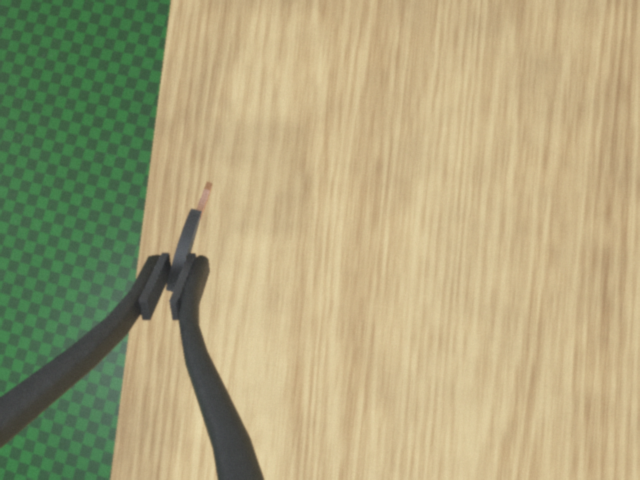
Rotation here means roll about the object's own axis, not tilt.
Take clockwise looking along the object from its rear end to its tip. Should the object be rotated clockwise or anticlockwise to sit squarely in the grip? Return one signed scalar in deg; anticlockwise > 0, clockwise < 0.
+19

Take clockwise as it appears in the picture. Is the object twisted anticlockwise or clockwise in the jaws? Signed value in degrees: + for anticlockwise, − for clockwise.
-19

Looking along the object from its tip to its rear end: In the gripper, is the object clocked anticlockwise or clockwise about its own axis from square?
Anticlockwise
